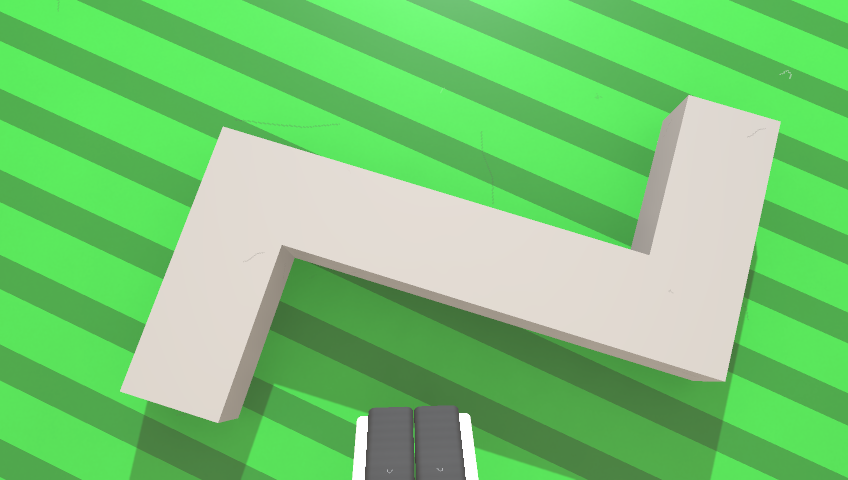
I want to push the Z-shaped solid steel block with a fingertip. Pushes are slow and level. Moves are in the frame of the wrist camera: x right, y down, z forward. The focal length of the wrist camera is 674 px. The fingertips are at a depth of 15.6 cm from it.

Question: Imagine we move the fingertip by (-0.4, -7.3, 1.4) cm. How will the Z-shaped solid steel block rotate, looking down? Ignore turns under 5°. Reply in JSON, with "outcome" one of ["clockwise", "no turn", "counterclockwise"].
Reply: {"outcome": "clockwise"}
